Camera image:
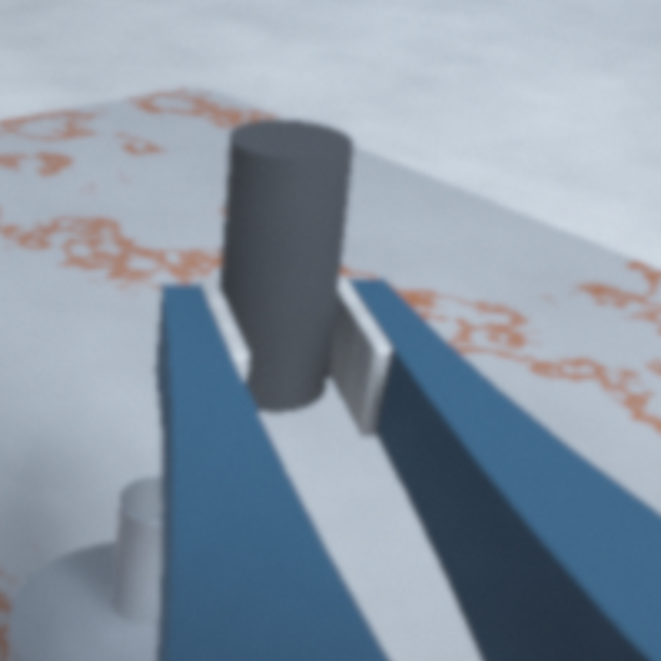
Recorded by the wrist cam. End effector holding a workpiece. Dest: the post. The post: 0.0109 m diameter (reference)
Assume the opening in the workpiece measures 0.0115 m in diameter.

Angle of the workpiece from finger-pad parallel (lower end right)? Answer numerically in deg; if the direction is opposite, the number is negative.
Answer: 1
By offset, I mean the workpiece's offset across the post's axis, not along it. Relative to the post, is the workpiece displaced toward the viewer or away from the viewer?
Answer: Away from the viewer
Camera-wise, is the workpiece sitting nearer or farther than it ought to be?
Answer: farther
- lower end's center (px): [268, 384]
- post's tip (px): [162, 498]
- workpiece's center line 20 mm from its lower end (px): [283, 233]
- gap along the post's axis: 16.1 mm
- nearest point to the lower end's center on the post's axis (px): [173, 388]
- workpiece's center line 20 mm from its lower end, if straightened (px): [285, 233]
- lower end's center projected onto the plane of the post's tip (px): [254, 493]
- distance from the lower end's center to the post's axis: 11.9 mm
